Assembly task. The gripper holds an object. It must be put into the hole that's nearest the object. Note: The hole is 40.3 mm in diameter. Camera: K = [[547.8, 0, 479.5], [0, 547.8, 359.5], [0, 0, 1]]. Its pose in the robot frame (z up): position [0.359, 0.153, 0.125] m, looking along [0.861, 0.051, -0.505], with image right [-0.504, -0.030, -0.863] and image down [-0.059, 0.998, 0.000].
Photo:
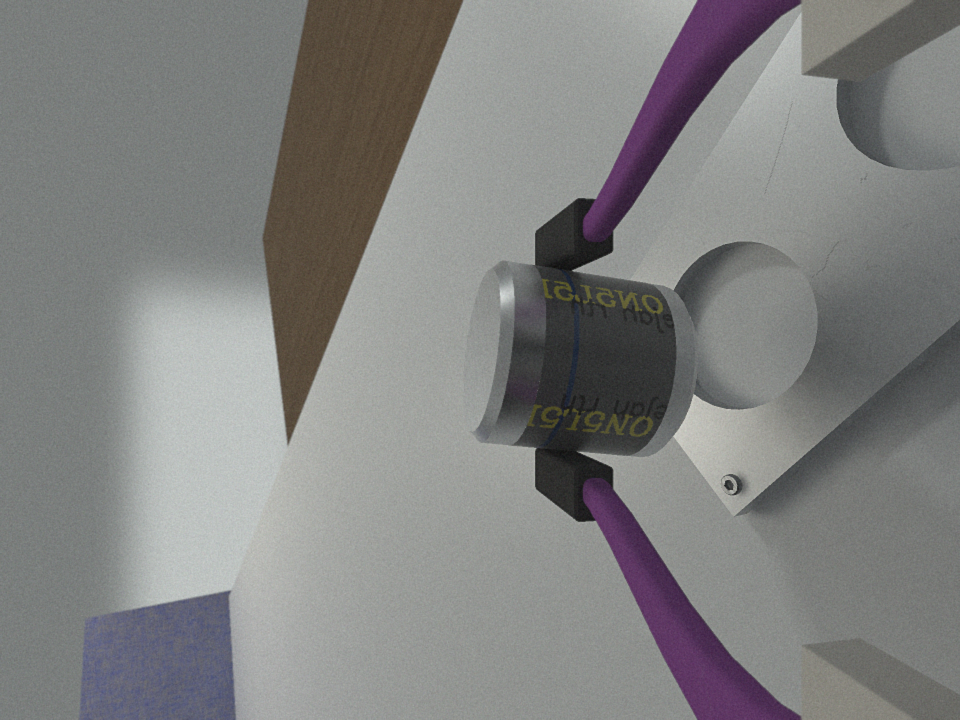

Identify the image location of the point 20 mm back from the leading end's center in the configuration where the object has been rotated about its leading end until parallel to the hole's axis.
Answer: (582, 372)
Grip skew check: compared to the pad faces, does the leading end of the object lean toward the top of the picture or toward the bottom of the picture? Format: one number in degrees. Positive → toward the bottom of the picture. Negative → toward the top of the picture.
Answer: 7
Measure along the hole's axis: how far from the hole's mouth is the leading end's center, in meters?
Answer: 0.026 m
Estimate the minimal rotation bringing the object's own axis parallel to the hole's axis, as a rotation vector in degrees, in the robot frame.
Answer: [-6, -19, 0]
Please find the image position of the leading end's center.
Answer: (652, 371)
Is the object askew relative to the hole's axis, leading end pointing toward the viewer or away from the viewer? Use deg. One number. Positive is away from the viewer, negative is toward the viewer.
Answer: -19
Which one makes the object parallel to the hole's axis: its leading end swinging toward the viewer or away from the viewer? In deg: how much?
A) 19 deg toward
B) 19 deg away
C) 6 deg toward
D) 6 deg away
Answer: B
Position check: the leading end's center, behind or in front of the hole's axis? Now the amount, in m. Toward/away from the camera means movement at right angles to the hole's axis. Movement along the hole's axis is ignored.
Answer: 0.001 m behind
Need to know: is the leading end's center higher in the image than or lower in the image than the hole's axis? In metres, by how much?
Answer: 0.011 m lower
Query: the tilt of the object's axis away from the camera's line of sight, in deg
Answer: 61
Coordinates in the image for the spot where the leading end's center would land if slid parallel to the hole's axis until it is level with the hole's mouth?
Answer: (727, 370)
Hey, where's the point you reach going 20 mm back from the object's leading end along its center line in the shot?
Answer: (566, 361)
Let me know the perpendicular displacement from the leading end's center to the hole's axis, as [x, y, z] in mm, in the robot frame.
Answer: [-0.3, -10.8, 0.0]
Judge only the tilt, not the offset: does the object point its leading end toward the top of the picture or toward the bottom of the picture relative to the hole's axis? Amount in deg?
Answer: 6 deg down
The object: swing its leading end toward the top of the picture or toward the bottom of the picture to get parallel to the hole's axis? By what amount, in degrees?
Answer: 6 deg up
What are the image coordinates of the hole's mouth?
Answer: (731, 326)
